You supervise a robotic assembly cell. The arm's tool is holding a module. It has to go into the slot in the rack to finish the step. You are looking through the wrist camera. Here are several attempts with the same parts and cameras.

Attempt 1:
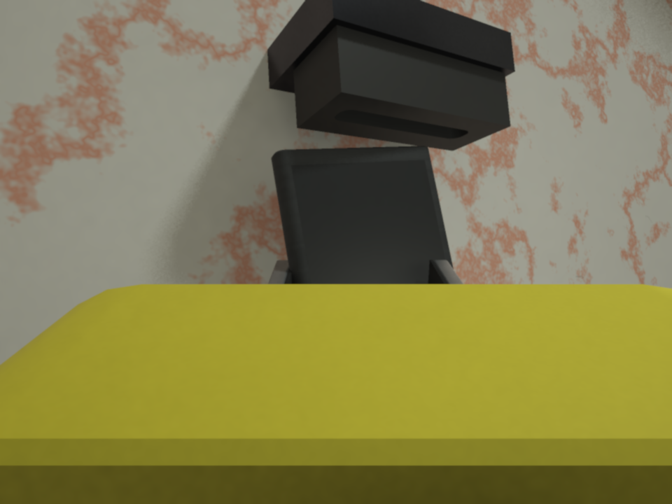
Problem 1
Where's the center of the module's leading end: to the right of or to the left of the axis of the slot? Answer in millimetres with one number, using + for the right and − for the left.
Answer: -17
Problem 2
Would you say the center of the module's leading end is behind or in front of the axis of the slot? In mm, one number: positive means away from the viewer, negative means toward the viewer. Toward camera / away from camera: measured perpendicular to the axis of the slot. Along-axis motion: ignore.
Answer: -13
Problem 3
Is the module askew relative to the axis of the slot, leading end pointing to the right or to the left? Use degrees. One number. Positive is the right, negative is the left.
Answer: -6
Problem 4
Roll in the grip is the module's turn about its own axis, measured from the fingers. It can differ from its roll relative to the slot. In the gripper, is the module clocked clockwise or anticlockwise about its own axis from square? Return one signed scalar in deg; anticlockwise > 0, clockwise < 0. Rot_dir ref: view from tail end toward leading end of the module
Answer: -22
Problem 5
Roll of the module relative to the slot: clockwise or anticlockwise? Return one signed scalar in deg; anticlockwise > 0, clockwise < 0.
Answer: 9
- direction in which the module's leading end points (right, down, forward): [-0.17, -0.98, 0.12]

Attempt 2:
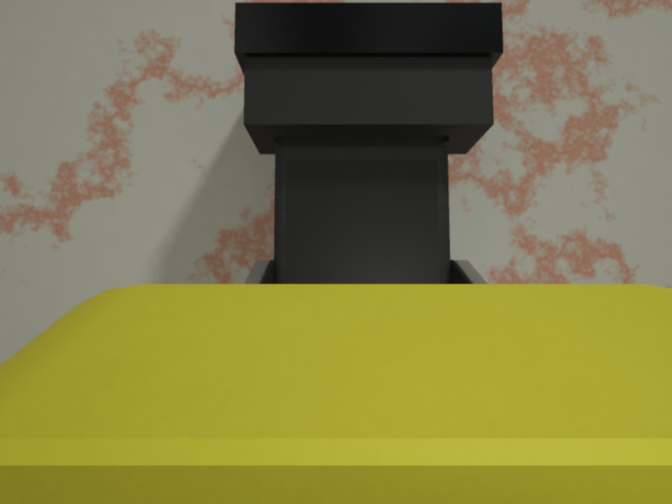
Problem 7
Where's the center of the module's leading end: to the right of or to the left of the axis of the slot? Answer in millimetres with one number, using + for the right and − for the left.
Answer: 0
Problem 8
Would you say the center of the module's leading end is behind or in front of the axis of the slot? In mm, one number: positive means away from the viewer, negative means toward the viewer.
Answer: 0
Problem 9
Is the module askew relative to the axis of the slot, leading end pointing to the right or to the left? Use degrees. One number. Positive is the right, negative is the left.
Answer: 0
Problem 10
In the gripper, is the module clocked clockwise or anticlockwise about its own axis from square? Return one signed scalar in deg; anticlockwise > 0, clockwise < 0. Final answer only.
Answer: 0
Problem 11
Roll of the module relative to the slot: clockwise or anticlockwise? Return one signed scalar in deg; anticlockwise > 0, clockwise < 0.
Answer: 0
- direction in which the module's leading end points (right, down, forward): [0.00, -1.00, 0.09]

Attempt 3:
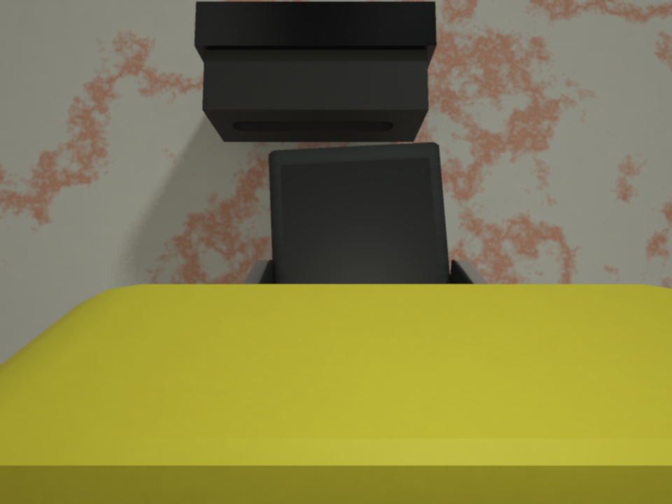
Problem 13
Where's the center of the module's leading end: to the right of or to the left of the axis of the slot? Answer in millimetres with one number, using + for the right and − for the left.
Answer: 13
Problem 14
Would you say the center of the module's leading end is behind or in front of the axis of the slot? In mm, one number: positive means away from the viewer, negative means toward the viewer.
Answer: -11
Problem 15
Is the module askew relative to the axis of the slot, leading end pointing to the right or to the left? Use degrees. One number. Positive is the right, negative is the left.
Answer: -3
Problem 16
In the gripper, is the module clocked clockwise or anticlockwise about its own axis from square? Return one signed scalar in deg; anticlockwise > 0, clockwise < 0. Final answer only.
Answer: 0
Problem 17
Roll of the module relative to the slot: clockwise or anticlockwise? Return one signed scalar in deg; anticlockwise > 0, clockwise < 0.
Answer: 0
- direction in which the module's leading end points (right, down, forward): [-0.05, -0.99, 0.12]

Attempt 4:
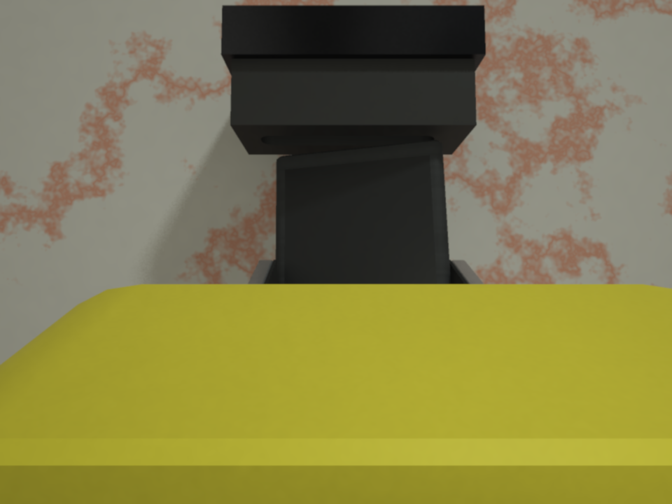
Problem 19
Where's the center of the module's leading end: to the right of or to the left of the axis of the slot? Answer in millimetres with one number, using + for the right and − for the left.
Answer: 3
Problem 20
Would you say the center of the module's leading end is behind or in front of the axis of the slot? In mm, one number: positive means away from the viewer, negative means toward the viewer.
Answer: 2
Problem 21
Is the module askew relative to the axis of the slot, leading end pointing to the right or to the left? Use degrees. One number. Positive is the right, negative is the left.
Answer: -1
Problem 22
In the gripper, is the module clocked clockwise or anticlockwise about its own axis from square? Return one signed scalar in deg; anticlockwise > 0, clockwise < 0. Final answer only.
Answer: 13
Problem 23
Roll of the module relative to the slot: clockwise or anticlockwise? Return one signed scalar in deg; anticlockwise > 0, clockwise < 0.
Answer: 13
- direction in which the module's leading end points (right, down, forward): [-0.02, -0.98, 0.18]
